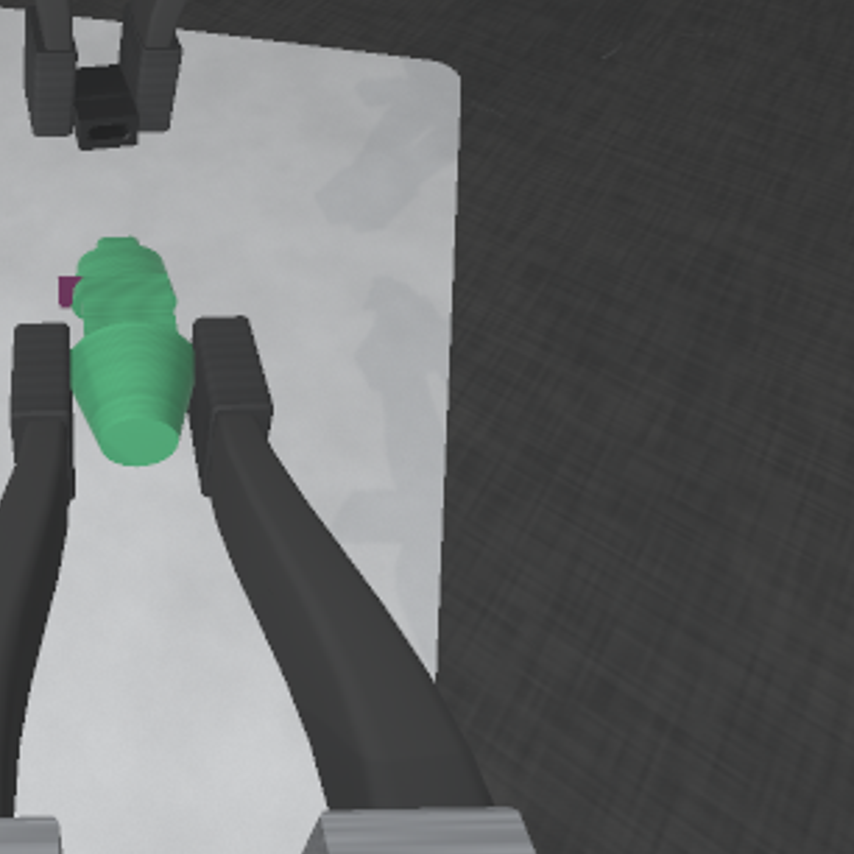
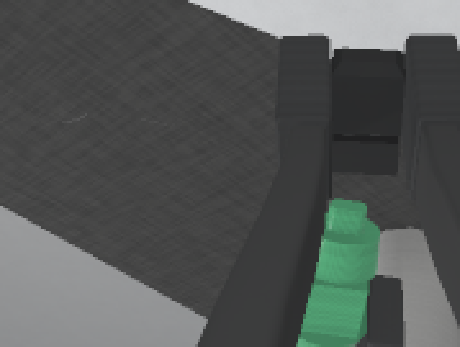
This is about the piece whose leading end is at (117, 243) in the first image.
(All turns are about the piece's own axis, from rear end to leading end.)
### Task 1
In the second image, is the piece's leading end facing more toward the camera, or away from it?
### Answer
Toward
